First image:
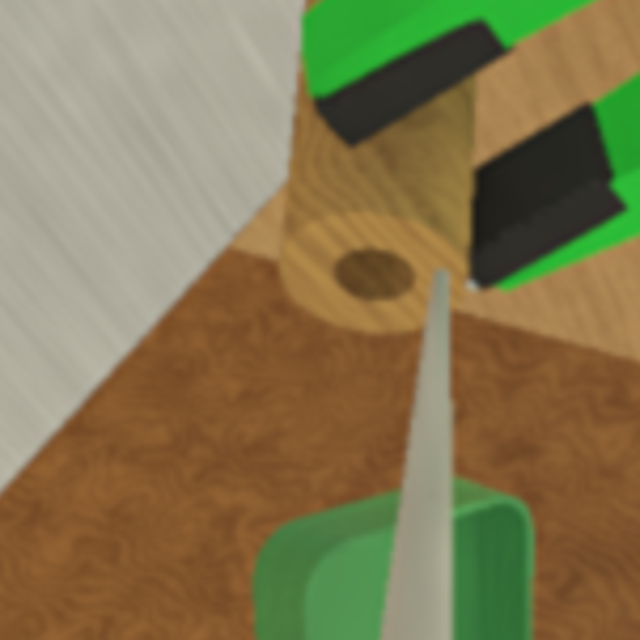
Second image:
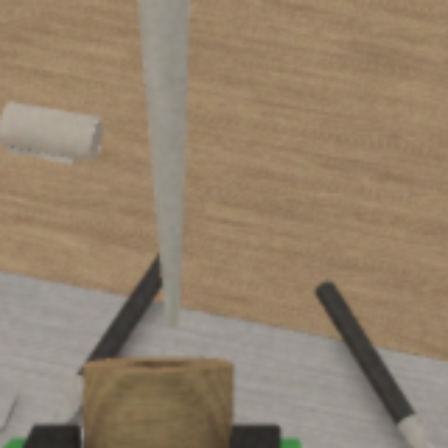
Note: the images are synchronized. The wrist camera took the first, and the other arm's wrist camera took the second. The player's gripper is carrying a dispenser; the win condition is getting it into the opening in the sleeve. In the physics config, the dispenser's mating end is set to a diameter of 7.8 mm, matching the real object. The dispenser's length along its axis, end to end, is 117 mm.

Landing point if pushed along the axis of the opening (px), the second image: (172, 373)
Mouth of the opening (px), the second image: (158, 363)
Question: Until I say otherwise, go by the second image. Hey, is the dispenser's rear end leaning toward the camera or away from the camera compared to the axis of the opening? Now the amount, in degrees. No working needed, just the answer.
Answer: Away, 2.2 degrees
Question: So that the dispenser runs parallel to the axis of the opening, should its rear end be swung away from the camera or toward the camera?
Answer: Toward
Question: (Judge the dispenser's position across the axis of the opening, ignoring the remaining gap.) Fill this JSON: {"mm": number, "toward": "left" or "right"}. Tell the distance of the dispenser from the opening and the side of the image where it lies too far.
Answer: {"mm": 1.7, "toward": "right"}
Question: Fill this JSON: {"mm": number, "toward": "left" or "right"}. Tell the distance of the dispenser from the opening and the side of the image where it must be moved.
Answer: {"mm": 1.7, "toward": "left"}
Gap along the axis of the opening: 5.3 mm
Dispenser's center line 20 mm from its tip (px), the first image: (428, 455)
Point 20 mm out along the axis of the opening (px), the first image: (362, 443)
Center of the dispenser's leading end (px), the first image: (441, 274)
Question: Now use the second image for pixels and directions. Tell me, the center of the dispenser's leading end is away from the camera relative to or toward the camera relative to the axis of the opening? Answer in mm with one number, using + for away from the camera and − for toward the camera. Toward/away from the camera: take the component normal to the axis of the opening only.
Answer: -10.1
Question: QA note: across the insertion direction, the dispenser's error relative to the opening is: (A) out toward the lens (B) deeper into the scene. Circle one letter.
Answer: A
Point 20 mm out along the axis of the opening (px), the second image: (158, 205)
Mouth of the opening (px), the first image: (374, 275)
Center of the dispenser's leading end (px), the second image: (172, 327)
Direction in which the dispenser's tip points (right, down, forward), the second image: [0.03, 1.00, -0.02]
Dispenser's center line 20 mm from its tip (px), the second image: (168, 158)
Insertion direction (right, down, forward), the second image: [0.00, 1.00, 0.01]
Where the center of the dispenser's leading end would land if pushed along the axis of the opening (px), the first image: (443, 229)
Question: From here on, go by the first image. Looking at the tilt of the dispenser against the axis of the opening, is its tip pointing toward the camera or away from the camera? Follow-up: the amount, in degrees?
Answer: Toward, 2.6 degrees
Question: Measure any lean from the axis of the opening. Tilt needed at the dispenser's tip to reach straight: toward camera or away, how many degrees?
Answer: Away, 2.6°
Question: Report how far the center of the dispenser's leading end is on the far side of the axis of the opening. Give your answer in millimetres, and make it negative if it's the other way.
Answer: -7.9
